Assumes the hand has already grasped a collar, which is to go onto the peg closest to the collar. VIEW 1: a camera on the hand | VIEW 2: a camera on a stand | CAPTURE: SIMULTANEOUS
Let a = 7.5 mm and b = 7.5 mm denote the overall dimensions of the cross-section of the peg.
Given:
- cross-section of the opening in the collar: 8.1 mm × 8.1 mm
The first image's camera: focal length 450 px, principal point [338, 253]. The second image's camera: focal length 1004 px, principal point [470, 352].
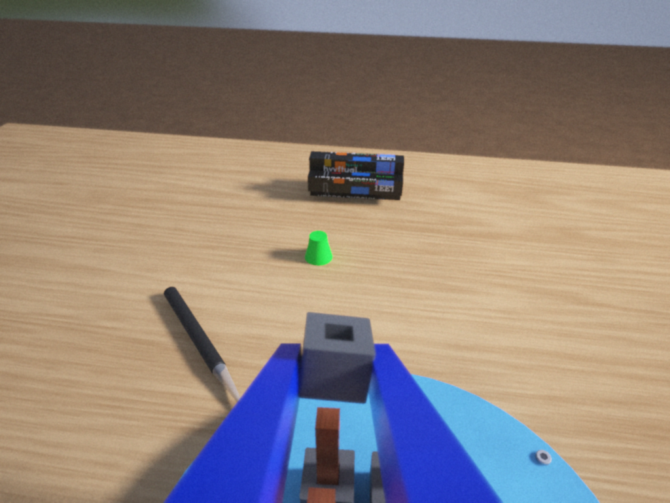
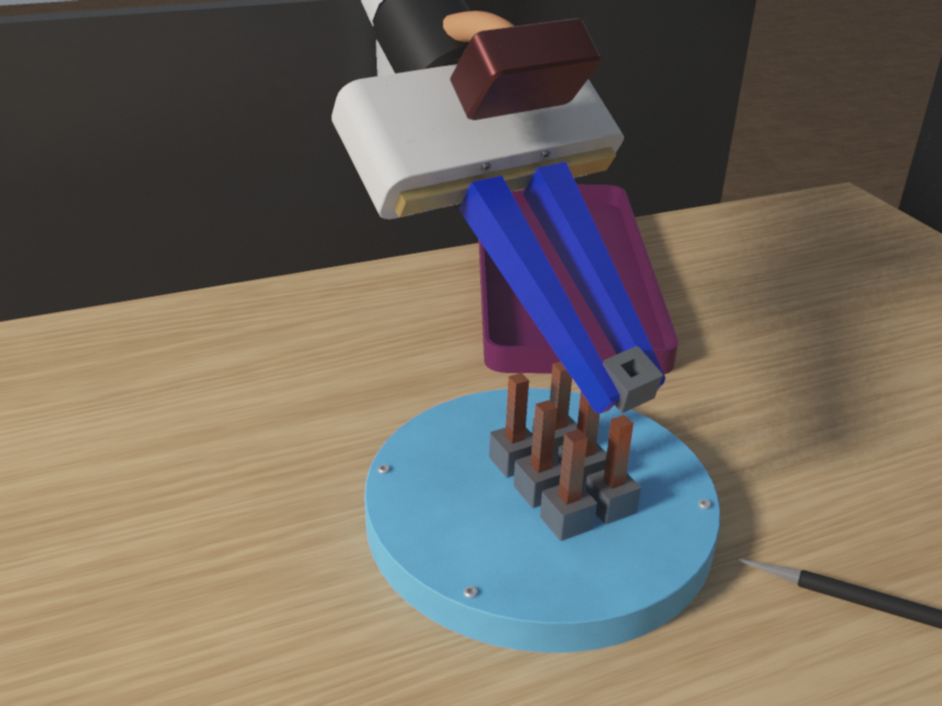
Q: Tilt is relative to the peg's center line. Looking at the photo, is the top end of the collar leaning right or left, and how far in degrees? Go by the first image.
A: Right, 7°

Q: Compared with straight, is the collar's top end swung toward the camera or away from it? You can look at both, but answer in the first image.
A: The top end is swung away from the camera.

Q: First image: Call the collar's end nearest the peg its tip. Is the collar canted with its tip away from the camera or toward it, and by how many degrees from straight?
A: Tip toward the camera, 16°

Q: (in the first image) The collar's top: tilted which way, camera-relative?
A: Away from the camera.

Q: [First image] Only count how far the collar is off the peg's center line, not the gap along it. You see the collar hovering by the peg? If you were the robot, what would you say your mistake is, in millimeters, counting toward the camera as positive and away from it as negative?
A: -1 mm

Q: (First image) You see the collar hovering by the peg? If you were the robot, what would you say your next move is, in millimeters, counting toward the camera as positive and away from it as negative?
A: +1 mm

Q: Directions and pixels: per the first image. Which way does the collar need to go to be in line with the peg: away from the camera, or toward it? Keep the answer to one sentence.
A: It needs to go toward the camera.

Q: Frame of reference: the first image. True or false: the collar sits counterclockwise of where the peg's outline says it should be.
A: True.

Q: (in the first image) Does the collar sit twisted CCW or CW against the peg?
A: It sits twisted 3° CCW.

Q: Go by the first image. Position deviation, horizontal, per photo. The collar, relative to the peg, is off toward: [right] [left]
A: Right

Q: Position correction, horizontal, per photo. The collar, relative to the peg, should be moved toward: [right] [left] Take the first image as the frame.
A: Left
